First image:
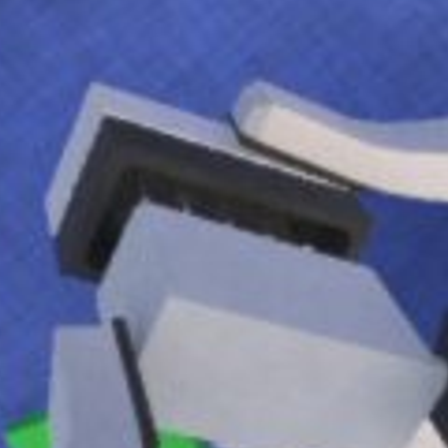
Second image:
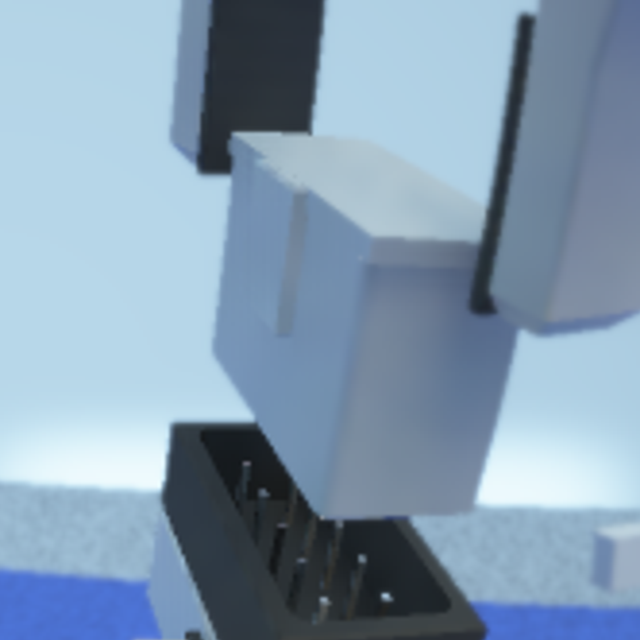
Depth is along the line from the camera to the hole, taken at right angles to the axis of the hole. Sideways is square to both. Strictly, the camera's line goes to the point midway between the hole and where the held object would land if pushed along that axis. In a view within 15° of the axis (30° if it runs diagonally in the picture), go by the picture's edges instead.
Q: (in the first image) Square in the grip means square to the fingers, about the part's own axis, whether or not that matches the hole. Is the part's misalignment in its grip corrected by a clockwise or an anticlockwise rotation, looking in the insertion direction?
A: Anticlockwise
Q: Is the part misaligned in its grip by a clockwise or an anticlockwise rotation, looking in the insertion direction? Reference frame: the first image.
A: Clockwise
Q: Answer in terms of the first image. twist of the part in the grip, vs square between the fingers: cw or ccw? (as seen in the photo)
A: cw
